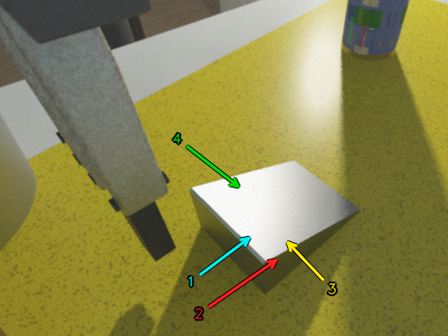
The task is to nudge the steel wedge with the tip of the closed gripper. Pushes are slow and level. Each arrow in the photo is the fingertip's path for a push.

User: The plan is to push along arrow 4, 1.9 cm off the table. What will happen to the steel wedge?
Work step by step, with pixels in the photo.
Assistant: The push goes from (187, 146) to (238, 186).
In the photo, it goes mostly right.
The center of mass is at (268, 217). Projected to the push's height, it's at (267, 208).
The push's line passes through the center of mass.
Pushing right, through the center of mass, slides it with almost no turn.
Answer: It slides along with almost no turn.
